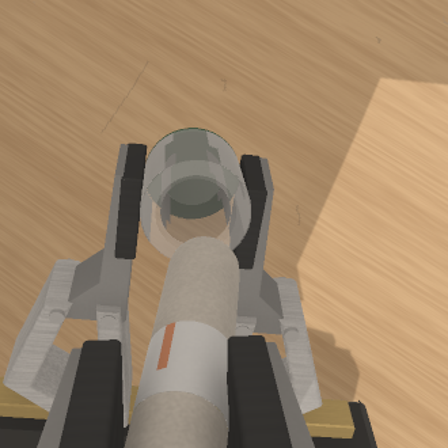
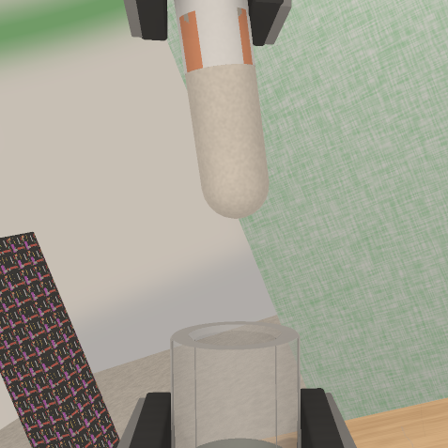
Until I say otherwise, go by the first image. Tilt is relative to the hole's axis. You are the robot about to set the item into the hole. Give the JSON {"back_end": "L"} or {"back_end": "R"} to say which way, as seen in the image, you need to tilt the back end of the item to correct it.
{"back_end": "R"}
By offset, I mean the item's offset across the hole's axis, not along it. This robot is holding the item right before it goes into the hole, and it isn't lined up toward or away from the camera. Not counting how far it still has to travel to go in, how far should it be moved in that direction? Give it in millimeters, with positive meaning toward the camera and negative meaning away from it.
-1 mm
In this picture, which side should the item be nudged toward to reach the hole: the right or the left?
It should be nudged toward the left.
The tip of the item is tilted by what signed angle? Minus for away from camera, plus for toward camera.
+8°
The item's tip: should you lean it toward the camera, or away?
away
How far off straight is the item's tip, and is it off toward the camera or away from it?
8°, toward the camera
